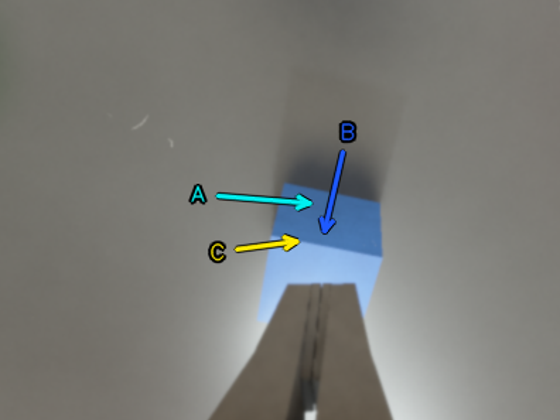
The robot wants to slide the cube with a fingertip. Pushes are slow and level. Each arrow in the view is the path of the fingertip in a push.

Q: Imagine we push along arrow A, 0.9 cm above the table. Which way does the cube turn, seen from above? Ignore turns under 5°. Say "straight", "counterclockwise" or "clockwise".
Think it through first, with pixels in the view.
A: The push goes from (218, 195) to (309, 203).
In the view, it goes mostly right.
The center of mass is at (320, 260). Projected to the push's height, it's at (322, 243).
The push's line passes above the center of mass.
Pushing right, above the center of mass, turns it clockwise.
Answer: clockwise
